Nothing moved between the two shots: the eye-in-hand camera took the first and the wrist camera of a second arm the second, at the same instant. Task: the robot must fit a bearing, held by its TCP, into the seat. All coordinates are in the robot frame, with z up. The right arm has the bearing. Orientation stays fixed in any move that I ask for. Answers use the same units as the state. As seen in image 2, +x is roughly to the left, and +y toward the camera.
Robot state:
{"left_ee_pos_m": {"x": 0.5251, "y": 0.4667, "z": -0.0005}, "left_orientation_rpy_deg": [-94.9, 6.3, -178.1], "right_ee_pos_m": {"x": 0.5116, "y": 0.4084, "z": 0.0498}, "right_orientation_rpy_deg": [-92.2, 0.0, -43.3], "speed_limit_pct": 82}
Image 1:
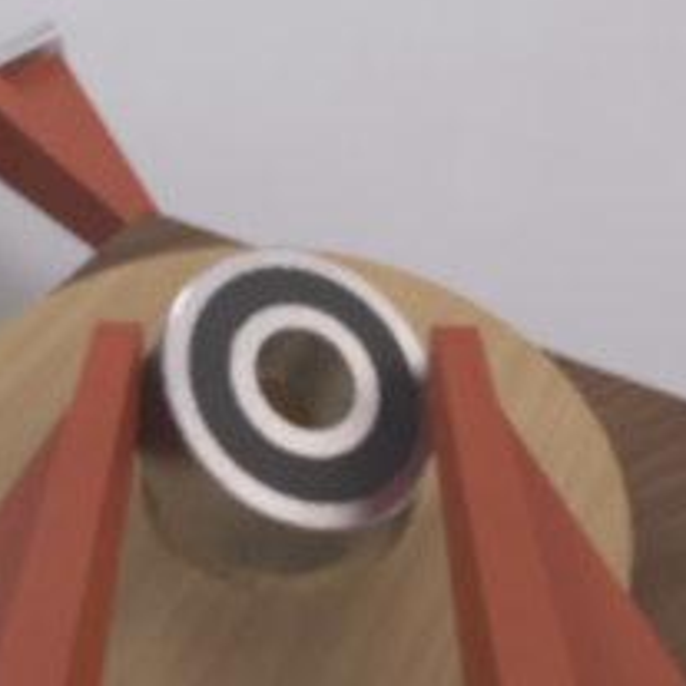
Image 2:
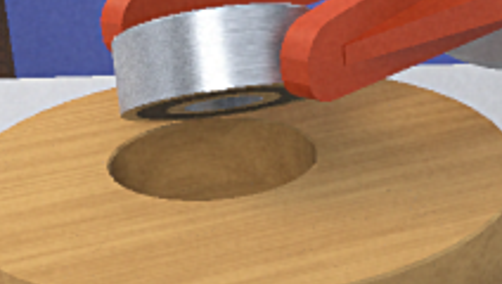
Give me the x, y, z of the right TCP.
{"x": 0.5116, "y": 0.4084, "z": 0.0498}
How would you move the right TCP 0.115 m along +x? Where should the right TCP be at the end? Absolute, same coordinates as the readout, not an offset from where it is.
{"x": 0.6266, "y": 0.4084, "z": 0.0498}
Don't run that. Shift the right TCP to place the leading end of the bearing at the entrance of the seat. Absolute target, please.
{"x": 0.5140, "y": 0.4087, "z": 0.0413}
